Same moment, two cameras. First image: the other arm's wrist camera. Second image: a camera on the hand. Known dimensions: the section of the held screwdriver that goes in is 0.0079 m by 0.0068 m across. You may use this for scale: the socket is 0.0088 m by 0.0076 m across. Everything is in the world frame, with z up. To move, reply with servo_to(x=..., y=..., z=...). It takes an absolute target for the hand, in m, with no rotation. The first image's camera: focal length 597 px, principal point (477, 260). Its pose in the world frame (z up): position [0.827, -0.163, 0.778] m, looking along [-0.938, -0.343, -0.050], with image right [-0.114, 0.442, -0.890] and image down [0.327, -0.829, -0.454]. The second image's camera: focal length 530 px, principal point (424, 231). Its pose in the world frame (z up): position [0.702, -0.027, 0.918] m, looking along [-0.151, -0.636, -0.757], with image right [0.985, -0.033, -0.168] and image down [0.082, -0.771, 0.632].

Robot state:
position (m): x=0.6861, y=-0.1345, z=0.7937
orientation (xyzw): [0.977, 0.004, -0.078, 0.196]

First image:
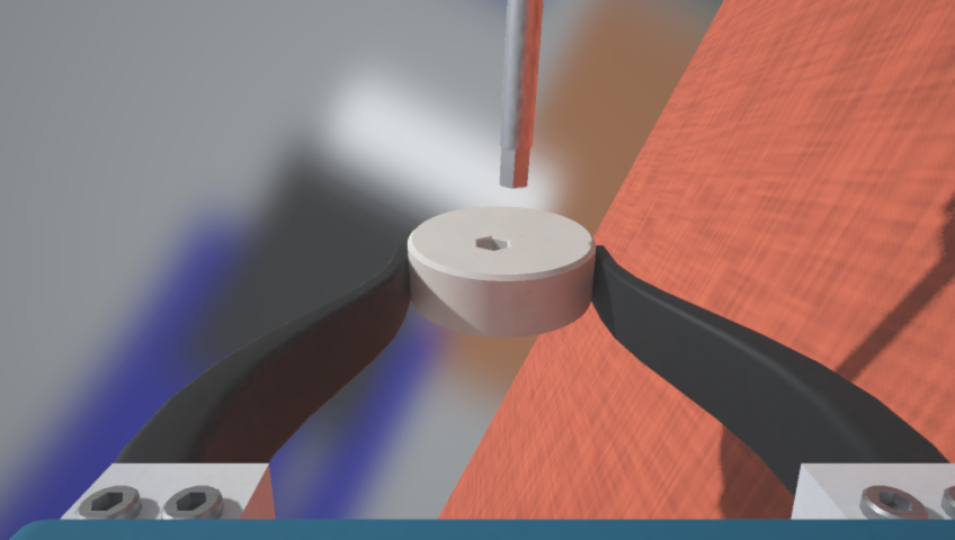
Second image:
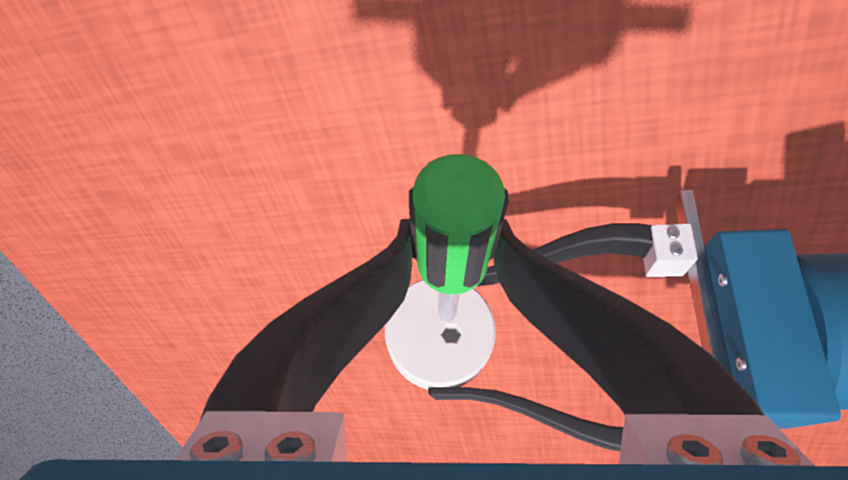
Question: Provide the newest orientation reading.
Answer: [0.977, 0.004, -0.078, 0.196]
